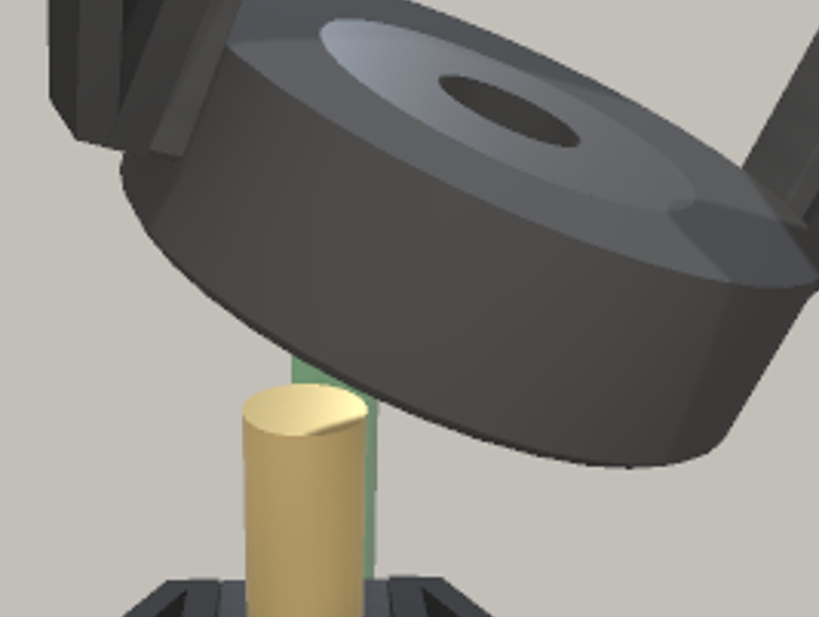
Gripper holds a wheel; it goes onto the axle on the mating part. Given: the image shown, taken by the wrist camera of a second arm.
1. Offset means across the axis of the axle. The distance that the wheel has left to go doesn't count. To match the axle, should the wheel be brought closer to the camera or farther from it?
Farther
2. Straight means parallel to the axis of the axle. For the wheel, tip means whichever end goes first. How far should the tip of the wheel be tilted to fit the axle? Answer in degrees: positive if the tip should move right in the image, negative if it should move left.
+22°
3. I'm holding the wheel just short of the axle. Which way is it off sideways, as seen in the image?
Right.
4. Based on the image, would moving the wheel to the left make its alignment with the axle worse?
No
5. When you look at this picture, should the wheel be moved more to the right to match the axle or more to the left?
left
